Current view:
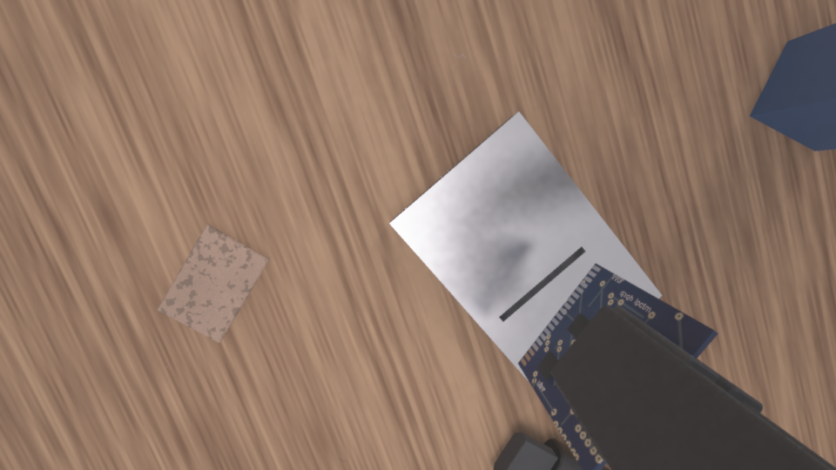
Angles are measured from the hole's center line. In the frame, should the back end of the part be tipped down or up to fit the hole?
up
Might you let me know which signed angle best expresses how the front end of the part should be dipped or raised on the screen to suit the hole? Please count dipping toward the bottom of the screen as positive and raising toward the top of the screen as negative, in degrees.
+7°
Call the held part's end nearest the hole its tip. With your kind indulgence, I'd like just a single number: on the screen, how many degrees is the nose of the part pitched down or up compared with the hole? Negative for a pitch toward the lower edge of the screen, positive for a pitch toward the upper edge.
+7°
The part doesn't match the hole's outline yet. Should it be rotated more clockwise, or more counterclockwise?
It should be rotated more clockwise.
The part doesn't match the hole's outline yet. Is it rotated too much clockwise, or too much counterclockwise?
It's rotated too much counterclockwise.
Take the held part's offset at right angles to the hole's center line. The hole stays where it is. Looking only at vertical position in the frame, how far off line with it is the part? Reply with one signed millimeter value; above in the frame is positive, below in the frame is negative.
-3.8 mm
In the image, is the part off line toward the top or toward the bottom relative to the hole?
Toward the bottom
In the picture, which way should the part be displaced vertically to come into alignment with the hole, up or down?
Up
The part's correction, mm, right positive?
4.8 mm
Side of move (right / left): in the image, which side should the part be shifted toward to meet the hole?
Right
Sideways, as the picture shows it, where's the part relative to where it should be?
Too far left
